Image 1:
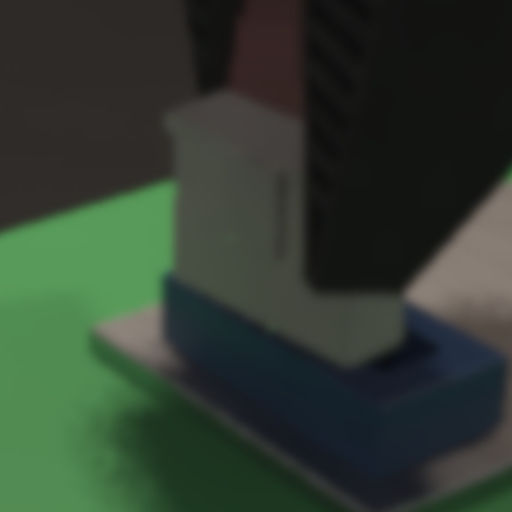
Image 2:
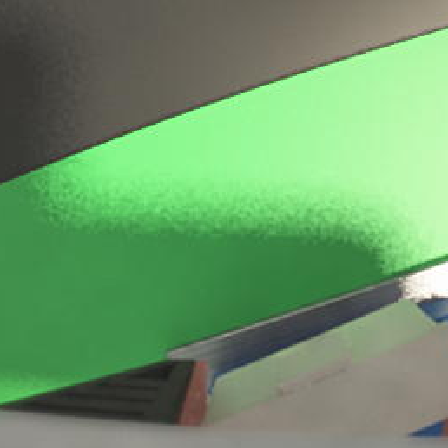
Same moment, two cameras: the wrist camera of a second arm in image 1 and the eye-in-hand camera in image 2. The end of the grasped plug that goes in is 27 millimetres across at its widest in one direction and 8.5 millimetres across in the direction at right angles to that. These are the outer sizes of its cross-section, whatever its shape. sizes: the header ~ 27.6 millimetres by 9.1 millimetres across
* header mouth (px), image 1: (329, 311)
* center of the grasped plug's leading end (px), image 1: (283, 309)
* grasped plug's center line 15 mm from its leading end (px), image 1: (288, 182)
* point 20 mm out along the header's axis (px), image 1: (339, 146)
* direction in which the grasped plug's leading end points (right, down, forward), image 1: [0.02, 0.87, 0.49]
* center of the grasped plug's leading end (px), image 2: (323, 367)
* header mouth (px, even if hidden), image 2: (360, 413)
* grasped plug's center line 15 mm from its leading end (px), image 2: (332, 405)
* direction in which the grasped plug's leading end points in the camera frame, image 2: [0.05, -0.14, 0.99]
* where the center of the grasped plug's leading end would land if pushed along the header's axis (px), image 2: (322, 358)
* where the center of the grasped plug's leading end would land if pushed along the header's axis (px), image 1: (281, 344)
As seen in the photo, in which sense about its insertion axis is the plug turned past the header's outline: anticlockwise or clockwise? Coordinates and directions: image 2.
anticlockwise
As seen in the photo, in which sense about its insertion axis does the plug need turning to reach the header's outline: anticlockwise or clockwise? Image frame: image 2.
clockwise
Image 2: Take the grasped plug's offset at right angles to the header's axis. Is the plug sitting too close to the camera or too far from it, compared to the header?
Too close
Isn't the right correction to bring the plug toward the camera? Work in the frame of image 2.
No
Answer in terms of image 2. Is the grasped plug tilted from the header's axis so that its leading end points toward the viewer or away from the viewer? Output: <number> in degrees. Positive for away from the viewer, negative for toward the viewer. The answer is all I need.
+1
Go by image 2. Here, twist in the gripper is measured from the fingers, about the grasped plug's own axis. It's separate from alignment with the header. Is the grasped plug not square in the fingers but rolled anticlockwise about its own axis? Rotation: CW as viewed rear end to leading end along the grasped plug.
yes
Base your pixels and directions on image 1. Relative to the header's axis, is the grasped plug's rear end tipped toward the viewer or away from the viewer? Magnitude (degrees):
0°
